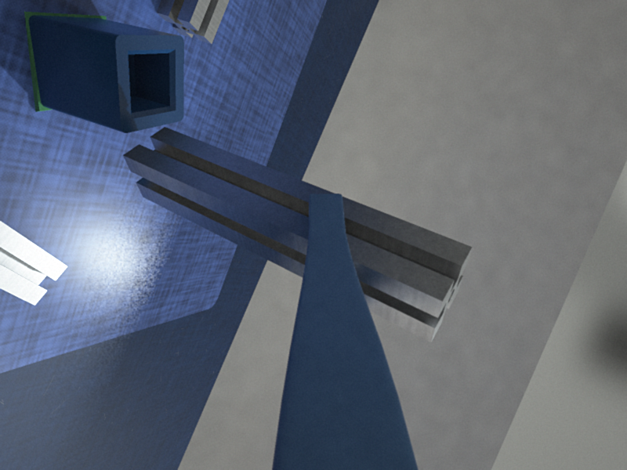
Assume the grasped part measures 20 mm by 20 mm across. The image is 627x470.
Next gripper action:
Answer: Tilt the grasped part's back end 3° toward the top of the picture and 6° away from the viewer, pivoting on its tip. Twist it 22° clockwise, as seen from its back end. Shift the grasped part 28.5 mm toward the top of the picture and 0.8 mm toward the viewer. Then guide it straight in.

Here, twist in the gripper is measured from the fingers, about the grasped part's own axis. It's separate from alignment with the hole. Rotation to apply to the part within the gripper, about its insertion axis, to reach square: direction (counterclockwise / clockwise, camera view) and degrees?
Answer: clockwise, 6°

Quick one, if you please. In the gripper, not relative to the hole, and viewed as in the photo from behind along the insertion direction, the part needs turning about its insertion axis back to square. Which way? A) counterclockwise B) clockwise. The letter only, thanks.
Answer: B

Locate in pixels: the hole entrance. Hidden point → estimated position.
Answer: [153, 83]

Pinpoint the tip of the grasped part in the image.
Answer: [153, 162]

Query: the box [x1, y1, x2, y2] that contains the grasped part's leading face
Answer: [122, 126, 180, 197]

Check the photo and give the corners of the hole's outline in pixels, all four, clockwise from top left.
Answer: [131, 55], [172, 53], [173, 107], [134, 114]

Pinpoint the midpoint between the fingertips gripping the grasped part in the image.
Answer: [325, 235]

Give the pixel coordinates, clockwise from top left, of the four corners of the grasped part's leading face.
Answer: [122, 155], [164, 126], [180, 168], [142, 197]

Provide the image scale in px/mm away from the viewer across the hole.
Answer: 2.0

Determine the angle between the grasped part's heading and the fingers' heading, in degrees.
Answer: 56

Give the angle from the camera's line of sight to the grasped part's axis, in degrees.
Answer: 43

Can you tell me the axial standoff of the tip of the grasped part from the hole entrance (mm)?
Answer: 8.0

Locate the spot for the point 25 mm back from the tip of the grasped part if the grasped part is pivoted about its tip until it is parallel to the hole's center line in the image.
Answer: [206, 180]

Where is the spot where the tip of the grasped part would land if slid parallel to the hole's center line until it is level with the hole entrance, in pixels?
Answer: [137, 156]

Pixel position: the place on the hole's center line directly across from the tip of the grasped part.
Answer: [170, 87]
